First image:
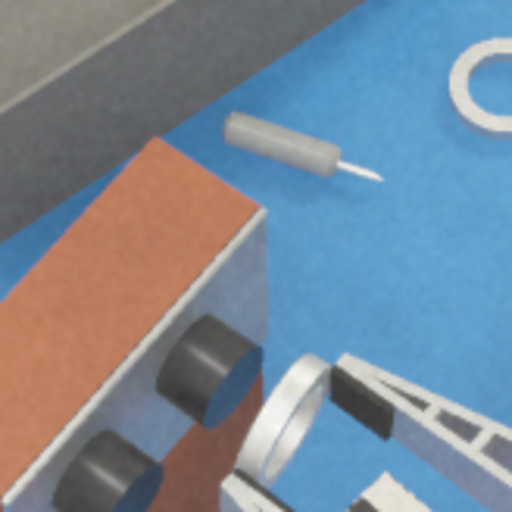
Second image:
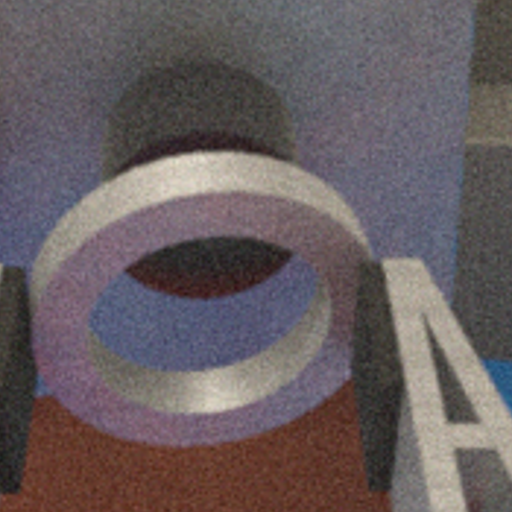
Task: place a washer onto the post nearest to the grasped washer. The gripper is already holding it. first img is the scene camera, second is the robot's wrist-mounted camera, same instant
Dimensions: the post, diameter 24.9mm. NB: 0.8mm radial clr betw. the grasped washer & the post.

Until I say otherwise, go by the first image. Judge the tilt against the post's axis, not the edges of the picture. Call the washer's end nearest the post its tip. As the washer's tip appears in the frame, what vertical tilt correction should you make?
Tip tilted up

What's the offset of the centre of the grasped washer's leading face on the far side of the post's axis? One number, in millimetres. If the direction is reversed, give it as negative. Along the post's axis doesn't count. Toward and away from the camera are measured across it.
-0.2

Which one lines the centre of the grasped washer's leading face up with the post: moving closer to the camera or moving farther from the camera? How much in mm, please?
0.2 mm farther

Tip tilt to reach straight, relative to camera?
5° away from the camera.
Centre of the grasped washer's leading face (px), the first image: (272, 419)
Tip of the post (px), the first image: (234, 388)
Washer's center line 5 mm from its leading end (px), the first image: (289, 429)
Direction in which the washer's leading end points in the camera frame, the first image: [-0.83, -0.48, 0.27]
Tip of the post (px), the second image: (203, 219)
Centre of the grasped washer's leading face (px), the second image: (200, 289)
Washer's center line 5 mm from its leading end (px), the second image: (207, 320)
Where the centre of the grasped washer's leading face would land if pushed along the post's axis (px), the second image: (196, 221)
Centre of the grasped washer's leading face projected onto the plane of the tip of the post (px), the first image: (231, 391)

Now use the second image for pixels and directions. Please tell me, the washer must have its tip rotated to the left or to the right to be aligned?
To the right.
